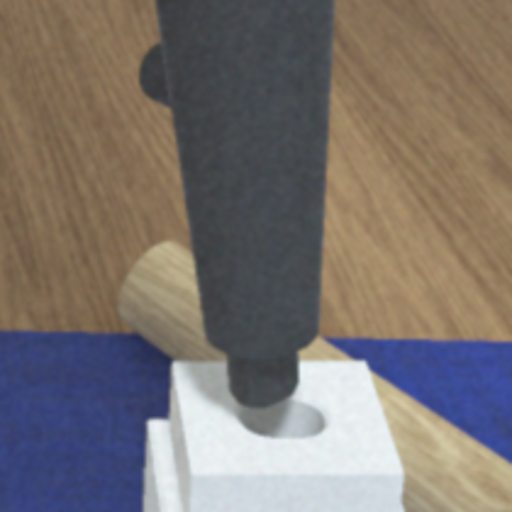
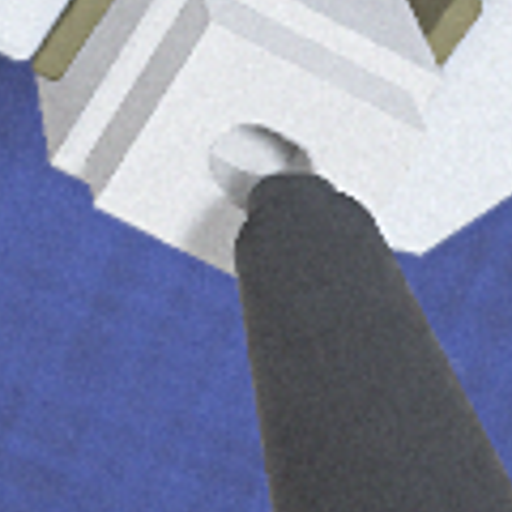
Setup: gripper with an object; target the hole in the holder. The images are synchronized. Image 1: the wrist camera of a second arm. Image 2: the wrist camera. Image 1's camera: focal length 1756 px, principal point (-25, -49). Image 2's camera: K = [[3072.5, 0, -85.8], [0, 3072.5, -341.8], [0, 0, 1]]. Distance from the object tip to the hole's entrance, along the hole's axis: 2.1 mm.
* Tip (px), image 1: (264, 392)
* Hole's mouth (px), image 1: (282, 415)
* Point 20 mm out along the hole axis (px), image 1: (302, 173)
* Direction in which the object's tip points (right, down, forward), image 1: [0.09, 0.95, 0.30]
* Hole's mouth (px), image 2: (262, 170)
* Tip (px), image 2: (290, 197)
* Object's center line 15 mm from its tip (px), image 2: (342, 357)
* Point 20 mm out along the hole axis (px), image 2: (316, 344)
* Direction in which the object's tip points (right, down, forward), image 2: [-0.07, -0.39, 0.92]
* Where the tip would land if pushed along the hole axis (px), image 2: (284, 180)
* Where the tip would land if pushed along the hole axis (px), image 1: (262, 416)
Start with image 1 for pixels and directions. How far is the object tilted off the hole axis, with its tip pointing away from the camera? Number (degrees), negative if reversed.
-4
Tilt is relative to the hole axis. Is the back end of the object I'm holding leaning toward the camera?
No.
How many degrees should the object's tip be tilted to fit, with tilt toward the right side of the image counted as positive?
-6°
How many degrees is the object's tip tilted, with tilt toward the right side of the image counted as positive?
6°
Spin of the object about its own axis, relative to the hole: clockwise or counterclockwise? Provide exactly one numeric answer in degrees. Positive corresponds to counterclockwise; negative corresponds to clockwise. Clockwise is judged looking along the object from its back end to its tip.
31
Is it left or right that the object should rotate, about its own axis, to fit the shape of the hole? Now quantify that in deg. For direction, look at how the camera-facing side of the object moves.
31 degrees left
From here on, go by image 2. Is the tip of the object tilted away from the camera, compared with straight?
No
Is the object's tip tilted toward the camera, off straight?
Yes.
